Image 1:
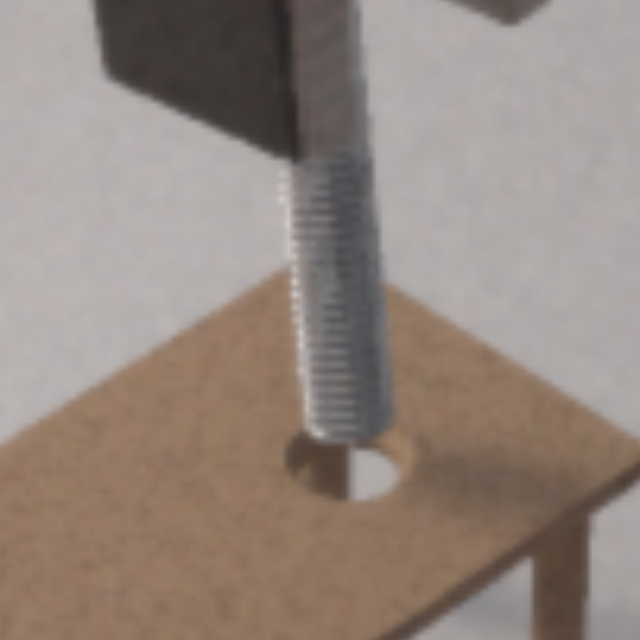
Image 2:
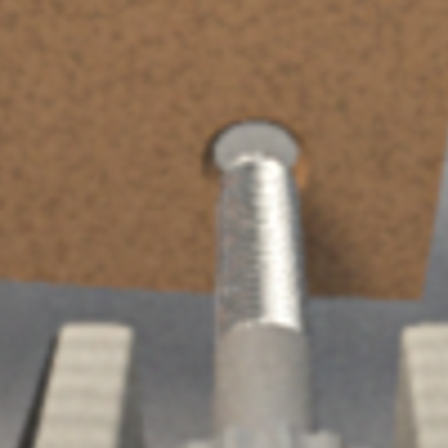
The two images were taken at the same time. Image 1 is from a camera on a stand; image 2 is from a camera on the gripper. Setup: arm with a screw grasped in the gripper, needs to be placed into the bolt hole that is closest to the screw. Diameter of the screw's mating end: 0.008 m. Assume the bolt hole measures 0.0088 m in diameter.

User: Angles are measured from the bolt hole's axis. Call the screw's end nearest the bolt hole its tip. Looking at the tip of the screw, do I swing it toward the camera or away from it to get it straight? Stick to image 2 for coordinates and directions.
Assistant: Toward
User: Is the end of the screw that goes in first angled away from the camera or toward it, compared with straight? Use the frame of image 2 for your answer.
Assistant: away
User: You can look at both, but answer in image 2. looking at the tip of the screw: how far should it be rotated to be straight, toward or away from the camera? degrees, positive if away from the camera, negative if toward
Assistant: -7°
